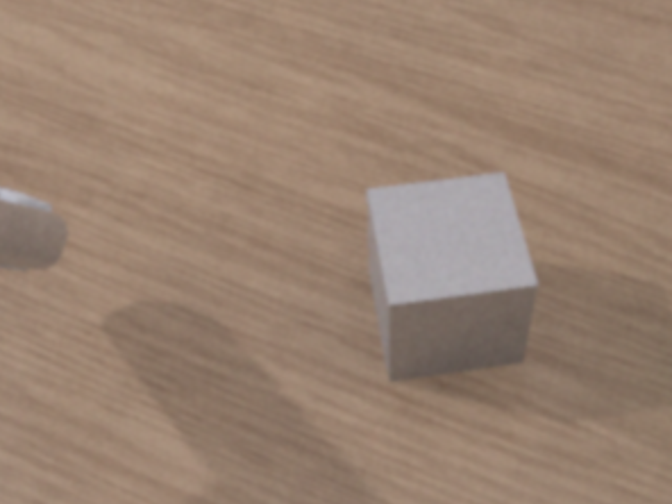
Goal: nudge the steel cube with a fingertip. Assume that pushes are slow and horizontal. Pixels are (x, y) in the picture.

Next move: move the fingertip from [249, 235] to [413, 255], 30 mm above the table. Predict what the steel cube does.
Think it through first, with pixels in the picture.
In the picture, it goes mostly right.
The center of mass is at [446, 277]. Projected to the push's height, it's at [447, 258].
The push's line passes through the center of mass.
Pushing right, through the center of mass, slides it with almost no turn.
Answer: It slides along with almost no turn.
